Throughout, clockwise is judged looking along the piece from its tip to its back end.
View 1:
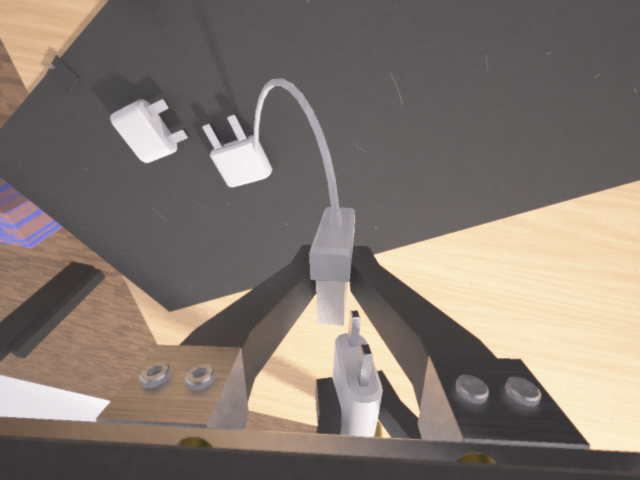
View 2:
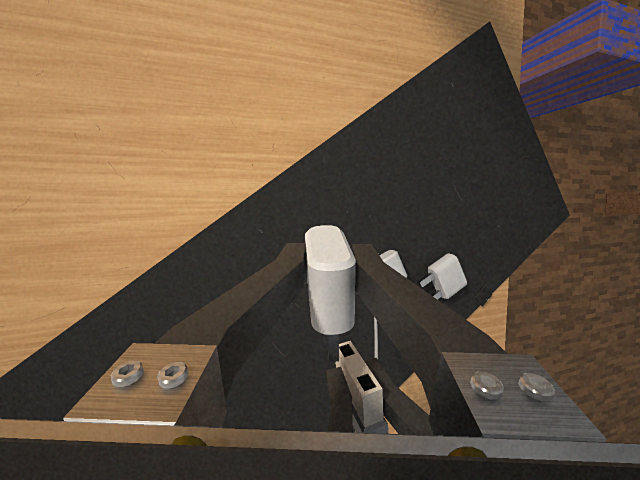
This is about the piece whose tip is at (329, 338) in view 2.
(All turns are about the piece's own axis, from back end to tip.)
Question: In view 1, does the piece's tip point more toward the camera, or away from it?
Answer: toward
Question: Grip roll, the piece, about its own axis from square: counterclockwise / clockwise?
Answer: clockwise
